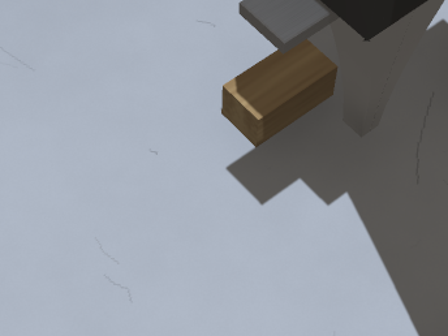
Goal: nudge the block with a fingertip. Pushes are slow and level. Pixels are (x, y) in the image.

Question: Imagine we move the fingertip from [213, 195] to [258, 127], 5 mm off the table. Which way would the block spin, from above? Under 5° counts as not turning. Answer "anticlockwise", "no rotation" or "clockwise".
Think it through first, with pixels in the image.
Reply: In the image, it goes mostly up.
The center of mass is at [279, 90]. Projected to the push's height, it's at [278, 97].
The push's line passes through the center of mass.
Pushing up, through the center of mass, slides it with almost no turn.
Answer: no rotation
